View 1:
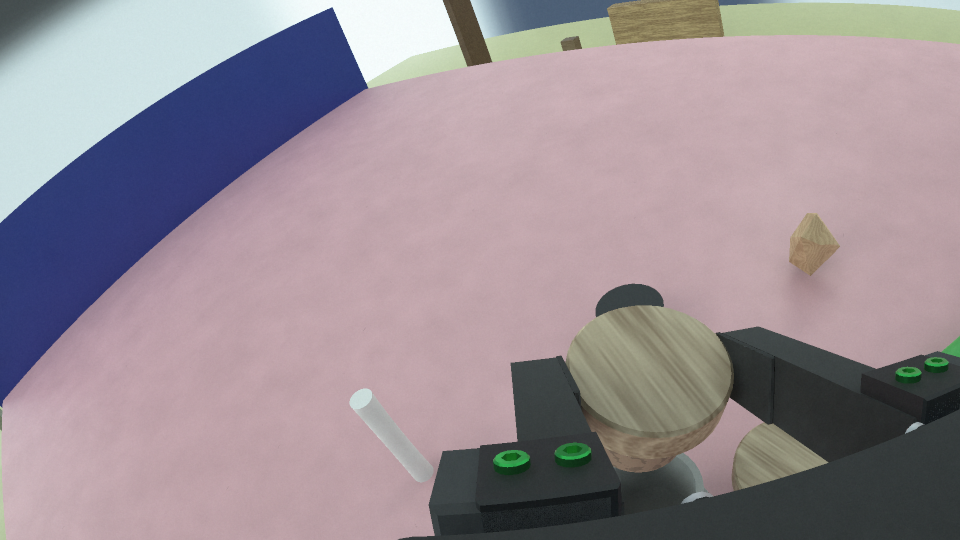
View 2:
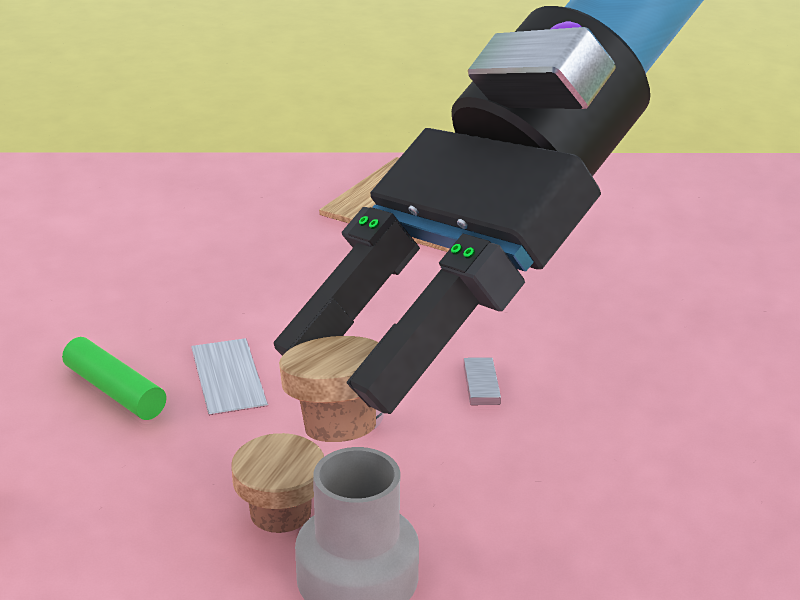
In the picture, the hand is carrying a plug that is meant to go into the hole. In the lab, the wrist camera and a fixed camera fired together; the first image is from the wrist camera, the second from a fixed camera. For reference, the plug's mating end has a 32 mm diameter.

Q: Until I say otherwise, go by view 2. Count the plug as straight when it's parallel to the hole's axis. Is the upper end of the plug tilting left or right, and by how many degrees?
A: Left, 5 degrees
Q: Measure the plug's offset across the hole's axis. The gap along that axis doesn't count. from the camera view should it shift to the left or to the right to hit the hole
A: to the right
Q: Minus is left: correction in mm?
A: 7 mm
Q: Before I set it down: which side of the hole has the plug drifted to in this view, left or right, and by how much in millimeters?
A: Left, 7 millimeters
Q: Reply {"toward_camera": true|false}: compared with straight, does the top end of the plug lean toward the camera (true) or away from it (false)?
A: {"toward_camera": false}
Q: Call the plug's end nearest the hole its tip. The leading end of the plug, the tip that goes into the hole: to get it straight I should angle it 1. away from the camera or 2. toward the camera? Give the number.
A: 1
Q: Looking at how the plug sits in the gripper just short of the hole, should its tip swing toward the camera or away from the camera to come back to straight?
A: Its tip should swing 12° away from the camera.
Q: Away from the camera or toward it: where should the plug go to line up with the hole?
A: Away from it
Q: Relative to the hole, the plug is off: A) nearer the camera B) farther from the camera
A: A
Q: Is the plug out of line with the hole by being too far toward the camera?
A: Yes
